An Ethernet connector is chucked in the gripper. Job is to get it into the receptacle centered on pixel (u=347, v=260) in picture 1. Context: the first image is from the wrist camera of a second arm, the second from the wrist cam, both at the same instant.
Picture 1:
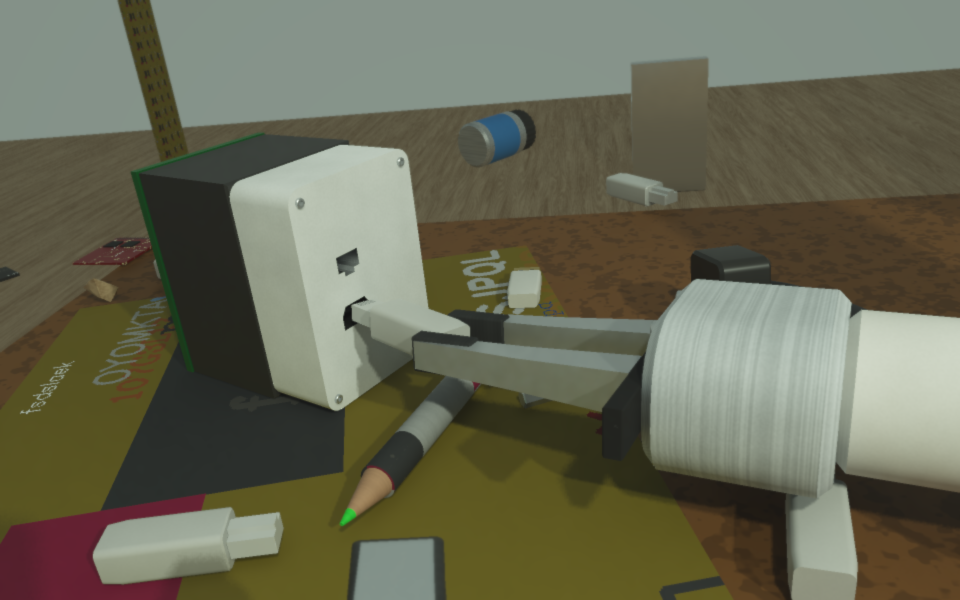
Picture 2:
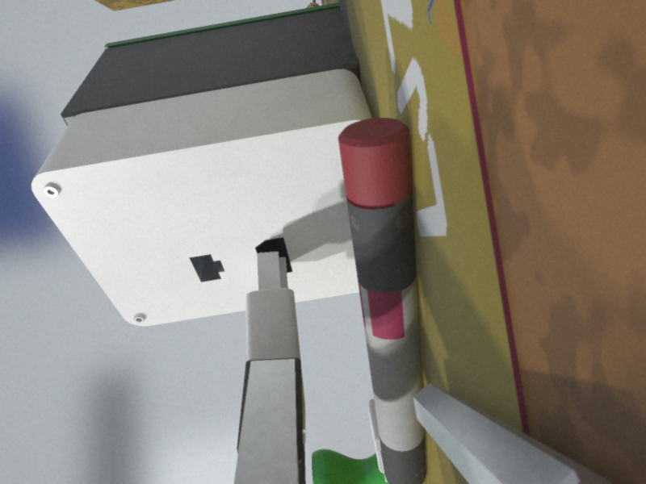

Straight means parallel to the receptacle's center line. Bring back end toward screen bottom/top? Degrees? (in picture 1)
Toward screen top, 5°
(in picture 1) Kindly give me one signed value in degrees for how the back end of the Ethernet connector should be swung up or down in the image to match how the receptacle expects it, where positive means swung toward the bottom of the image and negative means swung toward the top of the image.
-5°
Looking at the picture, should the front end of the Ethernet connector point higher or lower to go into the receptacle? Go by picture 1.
lower
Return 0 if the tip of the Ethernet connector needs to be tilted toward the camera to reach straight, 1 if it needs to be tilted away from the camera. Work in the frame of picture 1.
0
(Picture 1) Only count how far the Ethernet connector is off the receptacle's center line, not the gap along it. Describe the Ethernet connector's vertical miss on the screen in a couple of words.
Too far down
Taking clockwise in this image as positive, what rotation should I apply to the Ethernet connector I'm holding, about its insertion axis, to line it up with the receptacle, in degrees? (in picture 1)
-8°
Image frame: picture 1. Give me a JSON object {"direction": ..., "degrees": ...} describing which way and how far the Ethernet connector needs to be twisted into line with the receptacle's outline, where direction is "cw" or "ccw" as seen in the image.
{"direction": "ccw", "degrees": 8}
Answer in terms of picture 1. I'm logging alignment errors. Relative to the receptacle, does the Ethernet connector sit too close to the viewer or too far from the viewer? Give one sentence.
It sits too far from the viewer.
